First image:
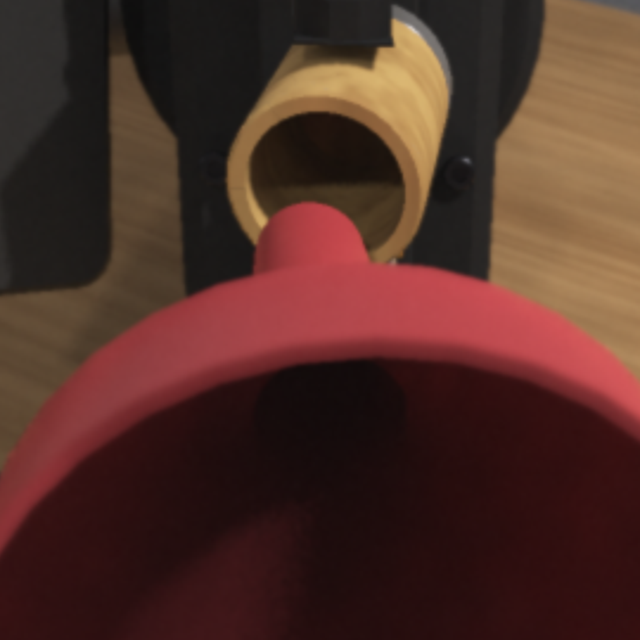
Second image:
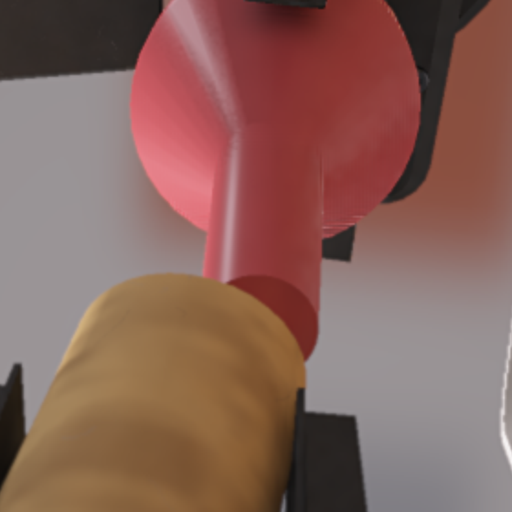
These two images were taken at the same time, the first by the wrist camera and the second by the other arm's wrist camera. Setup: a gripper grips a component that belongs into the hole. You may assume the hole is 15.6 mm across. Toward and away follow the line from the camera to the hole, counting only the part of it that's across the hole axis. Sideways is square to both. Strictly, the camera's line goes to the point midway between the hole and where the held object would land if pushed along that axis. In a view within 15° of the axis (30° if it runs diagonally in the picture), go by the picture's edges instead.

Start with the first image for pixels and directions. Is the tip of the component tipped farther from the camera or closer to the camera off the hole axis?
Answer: Farther

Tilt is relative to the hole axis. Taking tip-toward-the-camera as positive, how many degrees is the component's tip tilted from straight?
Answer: -11 degrees

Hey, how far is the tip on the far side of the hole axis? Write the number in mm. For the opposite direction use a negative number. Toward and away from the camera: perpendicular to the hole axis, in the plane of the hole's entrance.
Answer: 4.7

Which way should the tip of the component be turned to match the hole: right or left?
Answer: Right
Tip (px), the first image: (310,255)
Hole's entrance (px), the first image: (325,190)
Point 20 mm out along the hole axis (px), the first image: (288,279)
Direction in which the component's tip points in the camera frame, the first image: [-0.15, -0.45, 0.88]
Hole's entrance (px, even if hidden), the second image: (190,365)
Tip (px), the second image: (257,330)
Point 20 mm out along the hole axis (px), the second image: (235,230)
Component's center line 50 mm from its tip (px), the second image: (271,143)
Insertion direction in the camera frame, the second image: [-0.20, 0.65, -0.73]
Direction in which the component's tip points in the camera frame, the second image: [-0.08, 0.50, -0.86]
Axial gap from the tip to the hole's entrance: 4.8 mm
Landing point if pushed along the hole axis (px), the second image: (247,367)
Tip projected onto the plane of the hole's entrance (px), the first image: (318,235)
